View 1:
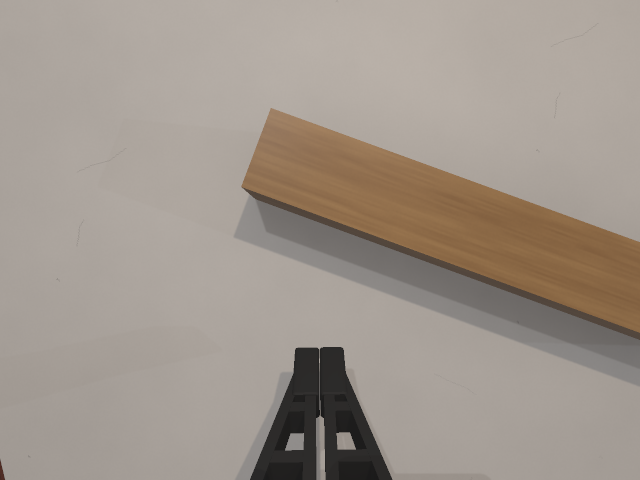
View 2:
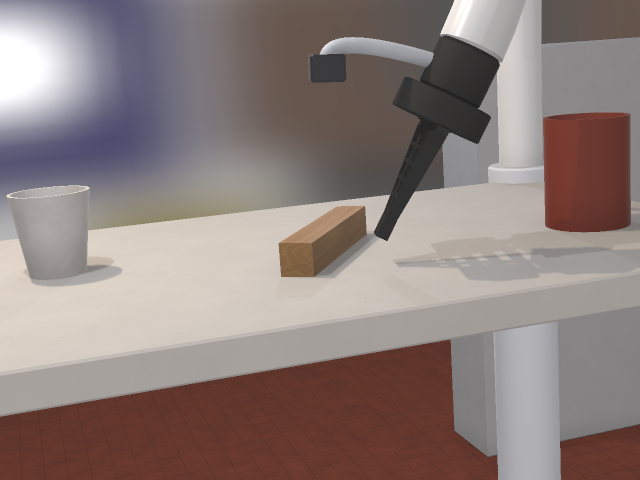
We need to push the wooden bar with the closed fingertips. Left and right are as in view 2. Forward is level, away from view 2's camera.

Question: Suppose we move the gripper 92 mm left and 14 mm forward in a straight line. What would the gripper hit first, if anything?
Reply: The wooden bar
